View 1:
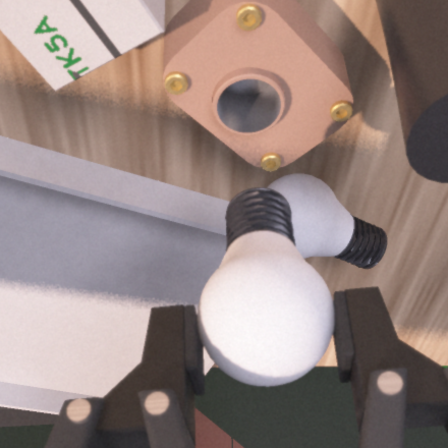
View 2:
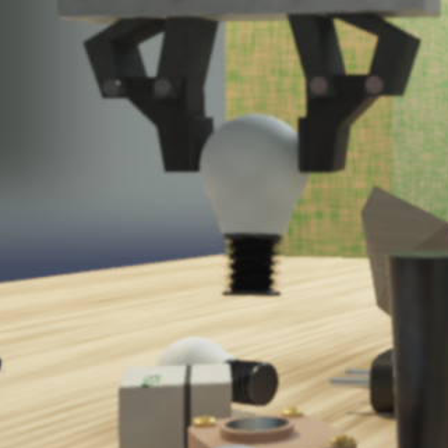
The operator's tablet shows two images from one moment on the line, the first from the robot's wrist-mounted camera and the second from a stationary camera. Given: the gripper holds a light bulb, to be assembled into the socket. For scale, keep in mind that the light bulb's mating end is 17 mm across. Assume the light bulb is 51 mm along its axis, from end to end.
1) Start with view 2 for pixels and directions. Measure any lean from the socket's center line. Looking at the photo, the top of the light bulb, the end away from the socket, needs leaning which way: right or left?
left

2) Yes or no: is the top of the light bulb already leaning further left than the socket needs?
no

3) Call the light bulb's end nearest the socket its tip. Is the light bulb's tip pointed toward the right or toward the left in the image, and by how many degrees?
Toward the left, 1.9°

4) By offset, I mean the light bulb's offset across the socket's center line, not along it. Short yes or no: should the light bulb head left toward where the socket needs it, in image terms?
No

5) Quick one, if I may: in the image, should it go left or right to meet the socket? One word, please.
right

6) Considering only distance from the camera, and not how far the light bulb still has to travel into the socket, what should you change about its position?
Move it farther from the camera

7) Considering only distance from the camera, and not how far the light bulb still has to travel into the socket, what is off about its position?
It is too close to the camera

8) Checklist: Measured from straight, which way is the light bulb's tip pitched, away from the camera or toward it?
The tip is pitched 6.7° toward the camera.

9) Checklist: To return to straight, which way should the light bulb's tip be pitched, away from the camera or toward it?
The tip should be pitched 6.7° away from the camera.
